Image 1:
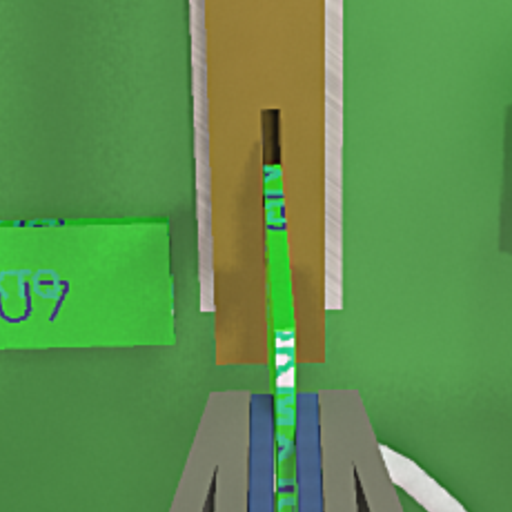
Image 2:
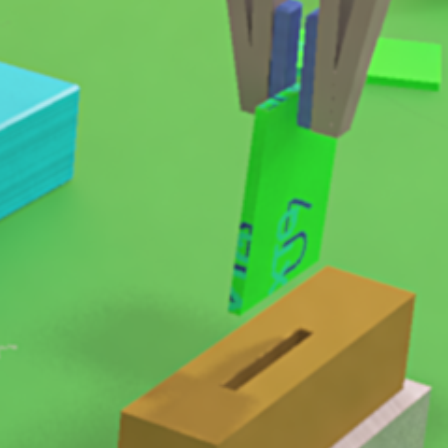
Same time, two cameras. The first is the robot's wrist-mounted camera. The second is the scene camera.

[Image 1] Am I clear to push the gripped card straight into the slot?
No. Swing the gripped card's back end 2° to the left, pivoting on its leading end. Shift the gripped card 1.0 mm toward the viewer. Then guide it straight in.
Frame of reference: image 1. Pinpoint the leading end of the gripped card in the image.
(273, 248)
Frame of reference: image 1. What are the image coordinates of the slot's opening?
(271, 190)
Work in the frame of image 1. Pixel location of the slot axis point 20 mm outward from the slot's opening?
(271, 278)
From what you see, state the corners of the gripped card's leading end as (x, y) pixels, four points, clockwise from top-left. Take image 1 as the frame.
(263, 164), (280, 164), (282, 328), (266, 328)
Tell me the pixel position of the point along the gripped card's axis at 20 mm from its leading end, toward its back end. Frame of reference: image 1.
(280, 352)
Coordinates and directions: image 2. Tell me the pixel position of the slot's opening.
(268, 358)
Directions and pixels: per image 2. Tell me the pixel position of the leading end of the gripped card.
(274, 286)
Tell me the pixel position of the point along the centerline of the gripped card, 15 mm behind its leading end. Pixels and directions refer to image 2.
(287, 193)
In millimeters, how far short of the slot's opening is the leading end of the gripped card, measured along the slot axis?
12.1 mm
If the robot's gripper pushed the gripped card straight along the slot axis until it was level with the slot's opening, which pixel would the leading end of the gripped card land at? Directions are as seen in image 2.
(266, 361)
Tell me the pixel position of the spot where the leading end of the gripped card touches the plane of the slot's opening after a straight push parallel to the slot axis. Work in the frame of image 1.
(273, 197)
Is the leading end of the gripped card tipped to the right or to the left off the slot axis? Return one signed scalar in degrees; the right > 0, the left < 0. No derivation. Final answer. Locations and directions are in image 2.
-2
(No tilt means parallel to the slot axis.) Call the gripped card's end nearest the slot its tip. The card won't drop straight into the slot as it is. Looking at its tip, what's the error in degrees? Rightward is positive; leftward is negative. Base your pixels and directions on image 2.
-2°
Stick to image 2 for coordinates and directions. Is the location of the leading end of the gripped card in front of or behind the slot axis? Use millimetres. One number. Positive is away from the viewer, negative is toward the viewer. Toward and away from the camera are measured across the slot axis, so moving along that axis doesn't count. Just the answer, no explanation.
-1.0
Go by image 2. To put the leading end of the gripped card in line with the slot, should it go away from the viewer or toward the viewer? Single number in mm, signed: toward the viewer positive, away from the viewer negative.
-1.0
